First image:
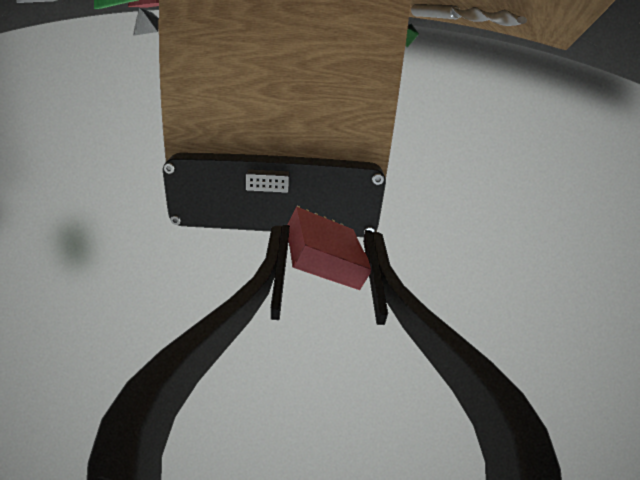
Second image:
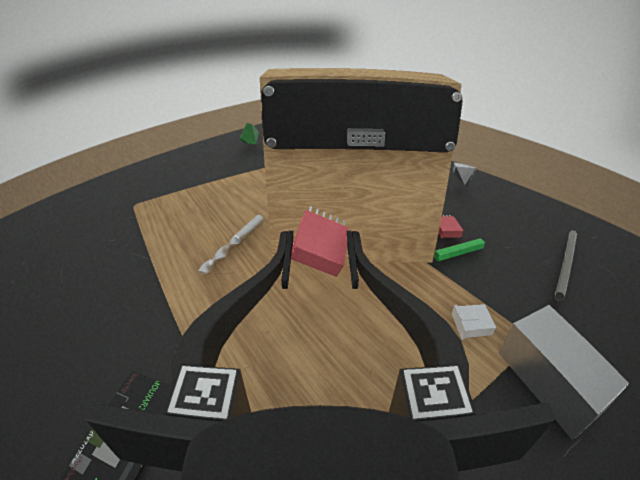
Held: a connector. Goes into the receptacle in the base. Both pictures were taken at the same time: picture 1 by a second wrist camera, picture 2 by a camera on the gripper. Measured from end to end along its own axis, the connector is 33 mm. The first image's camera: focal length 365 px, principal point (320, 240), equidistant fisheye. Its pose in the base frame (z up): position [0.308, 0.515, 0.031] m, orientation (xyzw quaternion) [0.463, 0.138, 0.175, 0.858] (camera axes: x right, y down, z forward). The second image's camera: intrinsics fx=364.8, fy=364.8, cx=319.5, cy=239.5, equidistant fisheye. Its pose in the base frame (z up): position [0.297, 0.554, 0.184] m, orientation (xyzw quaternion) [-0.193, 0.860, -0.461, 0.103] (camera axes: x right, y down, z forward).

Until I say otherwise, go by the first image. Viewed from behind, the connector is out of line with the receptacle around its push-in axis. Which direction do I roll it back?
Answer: Counterclockwise
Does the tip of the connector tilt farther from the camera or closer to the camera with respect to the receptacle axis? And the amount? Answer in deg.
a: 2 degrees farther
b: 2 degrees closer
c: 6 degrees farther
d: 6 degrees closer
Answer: c
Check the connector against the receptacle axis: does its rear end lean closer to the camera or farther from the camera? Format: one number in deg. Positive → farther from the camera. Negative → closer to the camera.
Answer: -6
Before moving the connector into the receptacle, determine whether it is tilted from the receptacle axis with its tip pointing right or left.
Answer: Left
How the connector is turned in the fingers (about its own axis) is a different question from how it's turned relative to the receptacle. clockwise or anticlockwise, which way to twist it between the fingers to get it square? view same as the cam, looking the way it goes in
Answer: anticlockwise
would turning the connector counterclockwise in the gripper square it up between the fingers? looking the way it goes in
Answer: yes
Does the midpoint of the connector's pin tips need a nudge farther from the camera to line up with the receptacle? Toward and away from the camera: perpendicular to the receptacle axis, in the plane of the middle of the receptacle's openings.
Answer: Yes
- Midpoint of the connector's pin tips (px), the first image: (317, 220)
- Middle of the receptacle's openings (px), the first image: (266, 183)
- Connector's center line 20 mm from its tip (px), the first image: (326, 246)
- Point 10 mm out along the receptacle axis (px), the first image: (264, 190)
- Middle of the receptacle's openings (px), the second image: (366, 138)
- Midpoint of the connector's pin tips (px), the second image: (325, 216)
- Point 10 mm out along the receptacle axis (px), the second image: (368, 143)
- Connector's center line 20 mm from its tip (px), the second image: (320, 242)
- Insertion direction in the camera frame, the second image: [0.00, -0.55, 0.83]
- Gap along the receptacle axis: 70.0 mm
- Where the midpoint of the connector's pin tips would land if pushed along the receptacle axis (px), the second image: (324, 163)
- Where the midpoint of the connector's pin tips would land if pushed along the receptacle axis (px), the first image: (318, 156)
